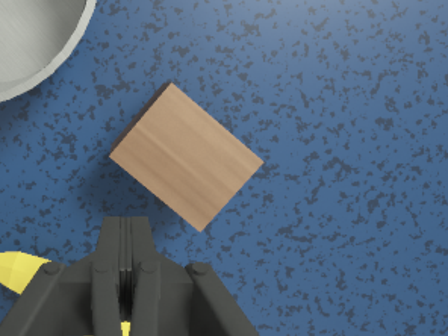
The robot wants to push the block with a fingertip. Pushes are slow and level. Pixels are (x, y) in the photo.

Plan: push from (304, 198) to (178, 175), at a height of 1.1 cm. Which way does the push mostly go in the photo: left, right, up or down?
left

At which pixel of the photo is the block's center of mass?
(180, 152)

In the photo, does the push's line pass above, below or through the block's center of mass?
Below it

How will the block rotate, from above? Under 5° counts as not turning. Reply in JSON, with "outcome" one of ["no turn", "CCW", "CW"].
{"outcome": "CW"}
